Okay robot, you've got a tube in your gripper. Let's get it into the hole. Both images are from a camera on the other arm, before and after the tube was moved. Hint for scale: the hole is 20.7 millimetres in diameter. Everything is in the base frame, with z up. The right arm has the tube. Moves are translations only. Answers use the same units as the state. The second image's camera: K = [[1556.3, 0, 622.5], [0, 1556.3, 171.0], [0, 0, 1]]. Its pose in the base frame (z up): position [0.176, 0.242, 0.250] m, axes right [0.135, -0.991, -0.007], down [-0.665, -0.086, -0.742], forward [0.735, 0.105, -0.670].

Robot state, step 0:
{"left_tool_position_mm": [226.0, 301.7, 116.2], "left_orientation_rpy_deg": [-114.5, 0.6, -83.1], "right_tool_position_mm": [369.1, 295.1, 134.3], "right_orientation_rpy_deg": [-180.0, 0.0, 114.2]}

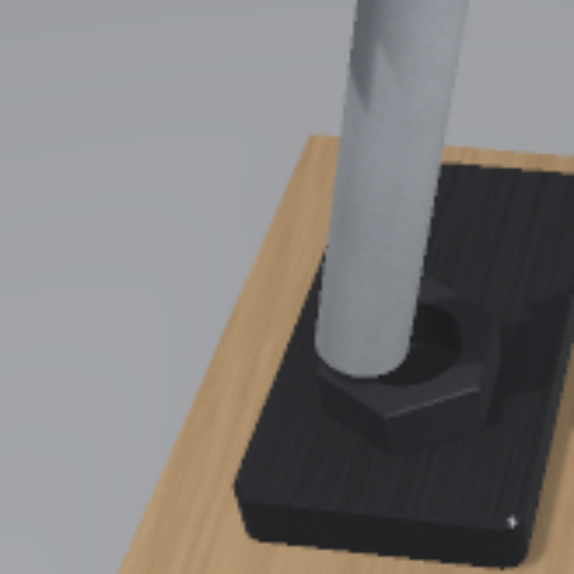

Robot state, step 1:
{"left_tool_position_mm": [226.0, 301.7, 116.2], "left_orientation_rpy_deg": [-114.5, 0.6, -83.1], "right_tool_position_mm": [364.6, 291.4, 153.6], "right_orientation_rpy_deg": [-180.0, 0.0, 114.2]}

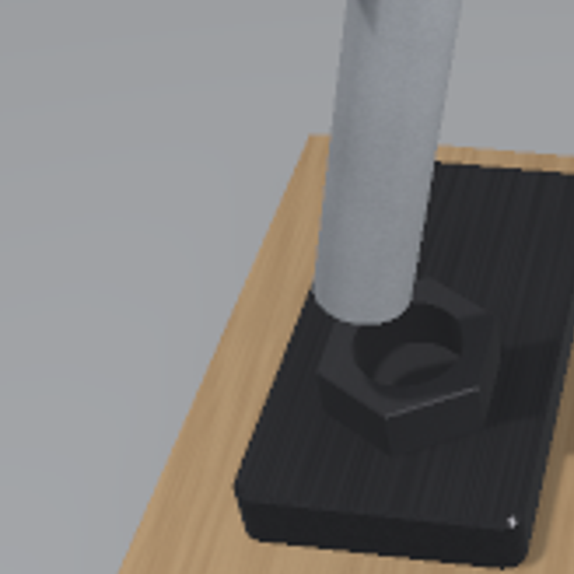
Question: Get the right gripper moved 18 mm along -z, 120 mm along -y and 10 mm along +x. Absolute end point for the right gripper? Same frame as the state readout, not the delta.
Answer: [374.6, 171.4, 135.6]
